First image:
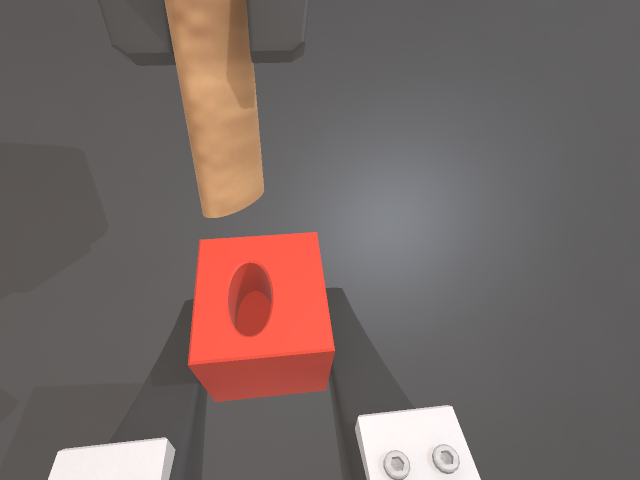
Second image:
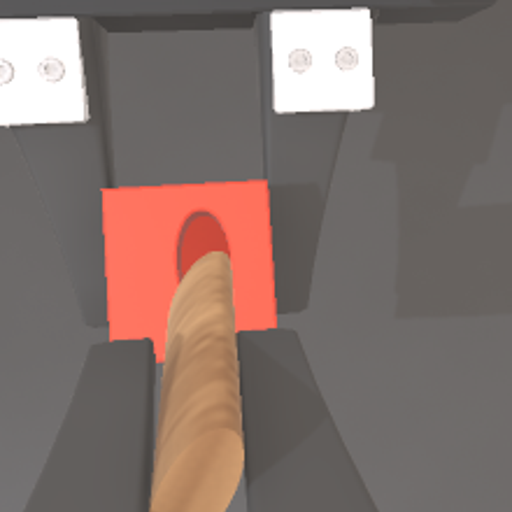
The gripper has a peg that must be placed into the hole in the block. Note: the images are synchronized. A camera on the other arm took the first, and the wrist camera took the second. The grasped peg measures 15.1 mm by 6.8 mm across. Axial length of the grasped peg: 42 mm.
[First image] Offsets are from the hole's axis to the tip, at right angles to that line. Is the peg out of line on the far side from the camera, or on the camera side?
On the far side from the camera, 5.4 mm.
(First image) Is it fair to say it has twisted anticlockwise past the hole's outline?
No
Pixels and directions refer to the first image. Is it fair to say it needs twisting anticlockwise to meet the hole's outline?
Yes
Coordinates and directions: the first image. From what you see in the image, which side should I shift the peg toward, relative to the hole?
The left
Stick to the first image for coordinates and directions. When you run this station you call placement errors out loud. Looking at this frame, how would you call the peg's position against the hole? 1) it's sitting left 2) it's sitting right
2
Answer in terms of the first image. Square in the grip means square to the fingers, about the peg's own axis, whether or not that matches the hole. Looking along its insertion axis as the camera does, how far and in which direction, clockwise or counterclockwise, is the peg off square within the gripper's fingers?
It's 28° clockwise off square in the fingers.
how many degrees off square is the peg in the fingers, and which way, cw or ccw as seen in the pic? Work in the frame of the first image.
28° cw
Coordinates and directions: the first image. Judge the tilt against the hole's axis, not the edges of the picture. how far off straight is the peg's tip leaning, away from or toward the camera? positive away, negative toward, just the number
-24°
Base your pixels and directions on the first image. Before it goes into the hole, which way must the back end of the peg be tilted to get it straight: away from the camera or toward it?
The back end must be tilted 24° toward the camera.
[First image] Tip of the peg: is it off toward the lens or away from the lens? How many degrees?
Toward the lens, 24°
